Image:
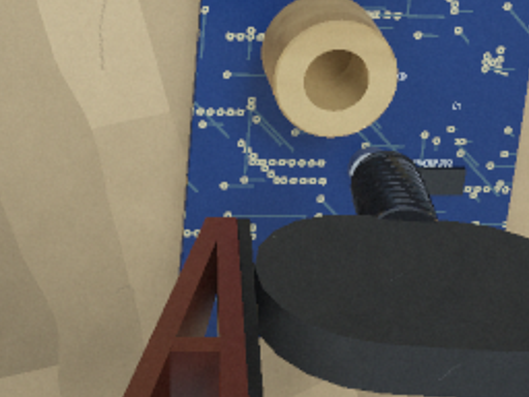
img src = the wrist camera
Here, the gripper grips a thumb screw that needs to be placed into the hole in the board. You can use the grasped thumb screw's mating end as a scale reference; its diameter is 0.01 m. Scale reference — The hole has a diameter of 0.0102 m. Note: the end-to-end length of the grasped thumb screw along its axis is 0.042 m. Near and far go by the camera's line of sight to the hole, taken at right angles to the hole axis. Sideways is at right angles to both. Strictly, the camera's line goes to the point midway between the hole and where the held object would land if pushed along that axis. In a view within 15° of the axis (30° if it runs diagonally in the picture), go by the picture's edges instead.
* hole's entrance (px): (336, 80)
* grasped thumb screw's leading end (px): (385, 182)
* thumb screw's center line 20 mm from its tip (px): (409, 260)
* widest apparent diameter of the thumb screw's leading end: 71 px
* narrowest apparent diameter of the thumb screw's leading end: 64 px
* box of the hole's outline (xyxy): [303, 49, 369, 111]
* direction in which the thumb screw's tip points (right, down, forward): [0.00, -0.25, 0.97]
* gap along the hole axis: 24 mm
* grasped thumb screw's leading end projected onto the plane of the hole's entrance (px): (346, 107)
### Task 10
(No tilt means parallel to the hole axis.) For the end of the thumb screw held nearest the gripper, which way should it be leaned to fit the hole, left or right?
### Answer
right
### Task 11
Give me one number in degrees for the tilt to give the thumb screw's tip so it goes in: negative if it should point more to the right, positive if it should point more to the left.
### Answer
+5.0°
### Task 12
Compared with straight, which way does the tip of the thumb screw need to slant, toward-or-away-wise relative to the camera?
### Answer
Toward the camera
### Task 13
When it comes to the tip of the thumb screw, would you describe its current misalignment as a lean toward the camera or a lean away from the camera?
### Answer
Away
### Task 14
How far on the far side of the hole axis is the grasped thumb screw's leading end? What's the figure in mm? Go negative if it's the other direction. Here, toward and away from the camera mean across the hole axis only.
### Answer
+5
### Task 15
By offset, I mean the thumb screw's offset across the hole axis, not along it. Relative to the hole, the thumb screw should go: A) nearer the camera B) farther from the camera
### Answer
A
